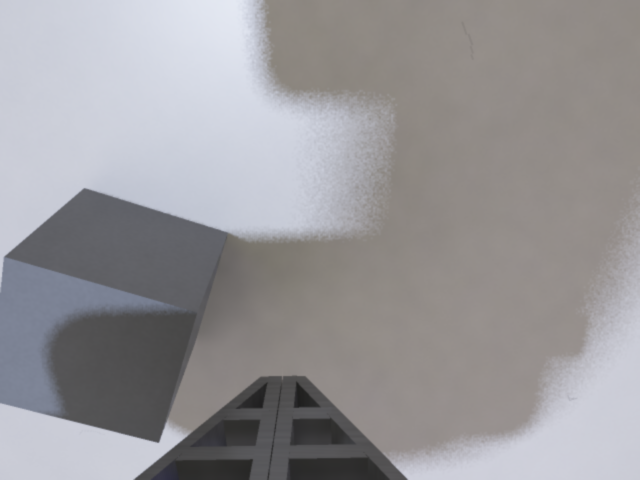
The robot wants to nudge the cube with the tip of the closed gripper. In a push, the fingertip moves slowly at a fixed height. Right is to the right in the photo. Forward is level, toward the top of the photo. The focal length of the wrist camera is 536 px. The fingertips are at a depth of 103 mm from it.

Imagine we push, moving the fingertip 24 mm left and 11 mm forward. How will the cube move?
It slides along with almost no turn.
